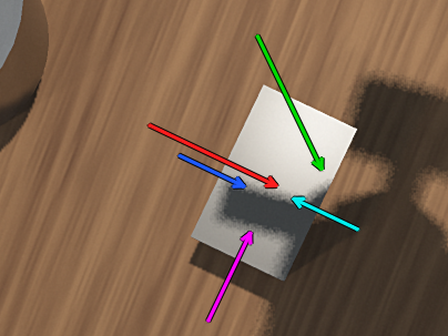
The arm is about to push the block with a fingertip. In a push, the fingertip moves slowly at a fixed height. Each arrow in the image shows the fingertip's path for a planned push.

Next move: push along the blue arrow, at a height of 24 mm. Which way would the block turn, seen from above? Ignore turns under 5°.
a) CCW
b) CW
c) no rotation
a

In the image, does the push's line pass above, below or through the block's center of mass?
Below it

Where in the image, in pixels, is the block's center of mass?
[273, 188]

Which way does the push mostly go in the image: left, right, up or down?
right

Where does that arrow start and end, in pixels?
From [179, 155] to [243, 186]
